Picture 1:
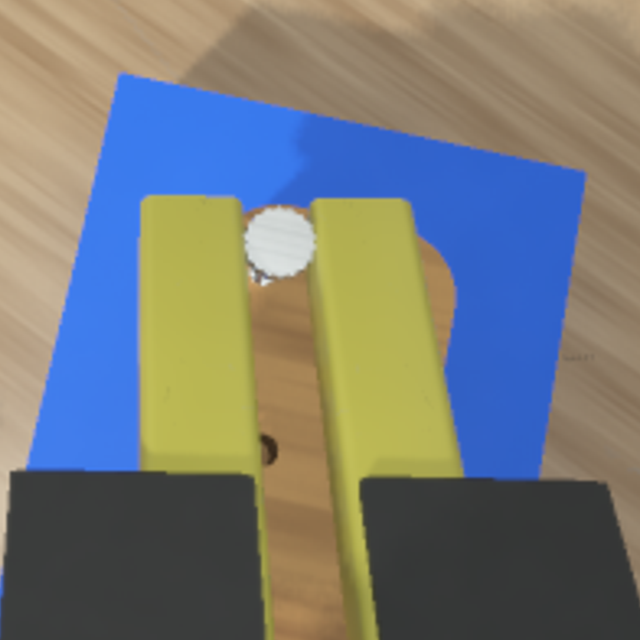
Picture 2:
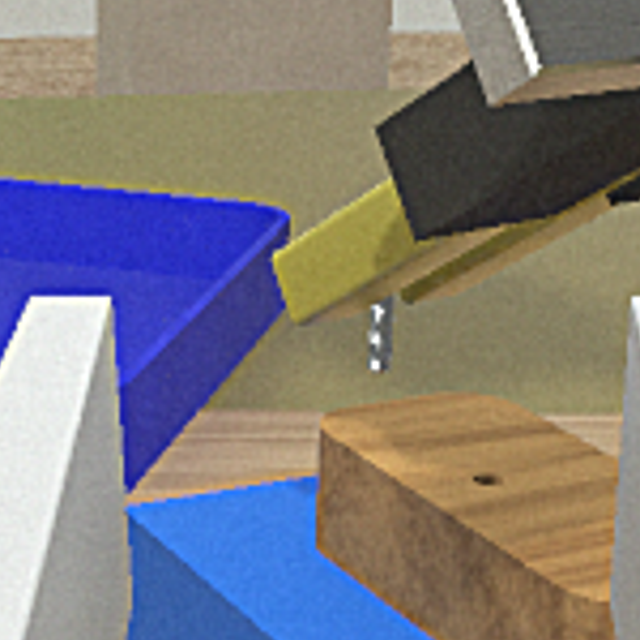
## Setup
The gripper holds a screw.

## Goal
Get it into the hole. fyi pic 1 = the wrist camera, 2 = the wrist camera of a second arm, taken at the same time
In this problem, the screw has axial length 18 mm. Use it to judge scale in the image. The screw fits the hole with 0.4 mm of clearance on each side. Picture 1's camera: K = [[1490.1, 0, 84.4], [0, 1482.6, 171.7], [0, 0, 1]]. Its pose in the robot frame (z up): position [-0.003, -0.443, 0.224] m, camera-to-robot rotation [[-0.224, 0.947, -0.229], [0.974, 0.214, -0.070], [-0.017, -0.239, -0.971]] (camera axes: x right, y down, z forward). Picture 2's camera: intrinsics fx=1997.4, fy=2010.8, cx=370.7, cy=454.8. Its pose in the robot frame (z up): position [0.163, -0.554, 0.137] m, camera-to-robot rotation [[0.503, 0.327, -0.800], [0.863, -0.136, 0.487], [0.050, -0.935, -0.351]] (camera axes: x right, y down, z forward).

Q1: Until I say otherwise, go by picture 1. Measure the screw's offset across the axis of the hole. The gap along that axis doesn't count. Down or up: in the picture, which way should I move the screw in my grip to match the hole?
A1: down

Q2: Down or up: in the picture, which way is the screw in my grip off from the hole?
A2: up

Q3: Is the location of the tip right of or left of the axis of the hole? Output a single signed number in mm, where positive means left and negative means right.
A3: 0

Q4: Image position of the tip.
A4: (262, 272)

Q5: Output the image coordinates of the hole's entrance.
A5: (261, 450)

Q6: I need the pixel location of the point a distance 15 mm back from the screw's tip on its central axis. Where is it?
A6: (277, 246)

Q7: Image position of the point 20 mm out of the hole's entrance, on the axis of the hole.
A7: (281, 439)

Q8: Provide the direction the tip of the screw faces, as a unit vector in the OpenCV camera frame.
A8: [0.02, 0.24, 0.97]

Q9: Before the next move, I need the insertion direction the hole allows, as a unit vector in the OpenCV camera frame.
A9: [0.02, 0.24, 0.97]

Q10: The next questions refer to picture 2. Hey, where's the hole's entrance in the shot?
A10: (488, 479)

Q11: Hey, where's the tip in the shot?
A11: (379, 369)

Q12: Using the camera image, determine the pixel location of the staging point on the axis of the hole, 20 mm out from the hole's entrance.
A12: (501, 315)

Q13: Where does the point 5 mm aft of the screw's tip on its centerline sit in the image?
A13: (381, 329)

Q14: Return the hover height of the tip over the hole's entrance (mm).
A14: 8 mm

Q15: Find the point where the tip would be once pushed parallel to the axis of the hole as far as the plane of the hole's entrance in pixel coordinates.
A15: (375, 434)

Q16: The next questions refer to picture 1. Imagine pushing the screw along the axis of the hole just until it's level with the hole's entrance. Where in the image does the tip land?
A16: (255, 284)
